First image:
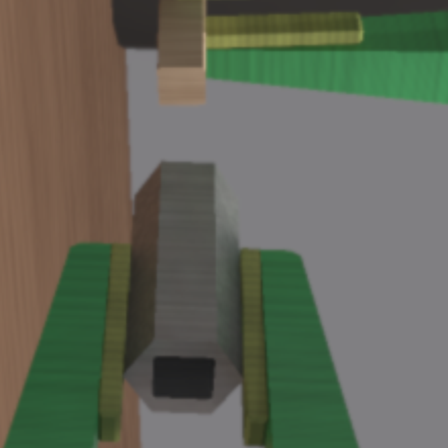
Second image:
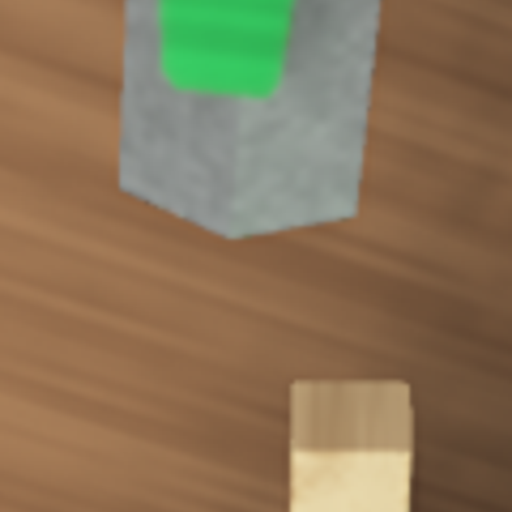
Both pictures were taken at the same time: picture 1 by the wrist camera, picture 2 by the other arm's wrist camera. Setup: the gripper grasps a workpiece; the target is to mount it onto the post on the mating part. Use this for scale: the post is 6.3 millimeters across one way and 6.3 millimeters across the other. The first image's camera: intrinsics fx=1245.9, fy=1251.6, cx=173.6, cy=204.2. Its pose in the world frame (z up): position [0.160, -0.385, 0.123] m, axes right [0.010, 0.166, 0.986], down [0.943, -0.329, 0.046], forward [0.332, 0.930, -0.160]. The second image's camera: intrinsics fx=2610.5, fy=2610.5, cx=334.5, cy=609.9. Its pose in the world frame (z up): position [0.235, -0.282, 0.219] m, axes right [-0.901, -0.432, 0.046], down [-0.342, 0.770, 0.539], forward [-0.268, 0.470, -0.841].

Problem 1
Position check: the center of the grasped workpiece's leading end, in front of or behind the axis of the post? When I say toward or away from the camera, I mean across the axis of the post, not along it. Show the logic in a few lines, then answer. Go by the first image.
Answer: The first image: leading end at (186, 196), post at (181, 86)
The second image: leading end at (243, 171), post at (351, 416)
Let g be the gap along the axis, d the offset away from the first image's camera, and s the offset to the right in the first image
s ≈ 0.7 mm
In the first image it looks 13.9 mm out along the axis: 0.62 g + 0.78 d = 13.9
In the second image it looks 11.8 mm out along the axis: 0.81 g + 0.01 d - 0.59 s = 11.8
Solving: g = 15.0 mm, d = 5.9 mm
Final answer: Behind
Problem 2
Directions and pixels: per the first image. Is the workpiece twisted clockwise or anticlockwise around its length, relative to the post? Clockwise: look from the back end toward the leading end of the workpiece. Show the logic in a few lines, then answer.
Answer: Across its leading end, its midline runs from (137, 194) to (234, 198)
Matched to the post, that would run from (137, 196) to (234, 195)
So it's rolled about 4° clockwise
Final answer: Clockwise
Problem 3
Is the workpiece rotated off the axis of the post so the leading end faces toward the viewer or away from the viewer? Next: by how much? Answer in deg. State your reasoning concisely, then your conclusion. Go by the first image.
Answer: If it were straight, the workpiece would be seen about 43° from end-on
It's seen about 40° from end-on
Its back end leans 43 - 40 = 3° toward the viewer, so its leading end points away from the viewer
Final answer: Away, 3°
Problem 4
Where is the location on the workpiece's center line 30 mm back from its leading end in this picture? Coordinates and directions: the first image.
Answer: (183, 371)
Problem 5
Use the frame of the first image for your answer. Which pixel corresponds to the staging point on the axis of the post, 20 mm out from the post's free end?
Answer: (180, 189)
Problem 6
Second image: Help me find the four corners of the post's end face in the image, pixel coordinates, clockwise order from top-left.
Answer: (292, 380), (409, 382), (412, 453), (290, 451)
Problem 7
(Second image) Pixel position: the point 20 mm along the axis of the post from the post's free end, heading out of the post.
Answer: (363, 80)
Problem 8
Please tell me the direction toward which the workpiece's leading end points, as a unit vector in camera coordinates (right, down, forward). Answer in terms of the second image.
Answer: [-0.09, 0.76, 0.64]
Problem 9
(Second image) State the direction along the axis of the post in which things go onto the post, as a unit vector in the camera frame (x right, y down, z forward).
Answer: [-0.02, 0.76, 0.65]
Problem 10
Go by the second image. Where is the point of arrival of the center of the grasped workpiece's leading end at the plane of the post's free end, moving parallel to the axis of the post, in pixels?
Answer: (242, 419)
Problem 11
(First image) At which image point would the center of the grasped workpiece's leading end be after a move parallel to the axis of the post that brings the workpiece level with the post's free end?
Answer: (186, 119)
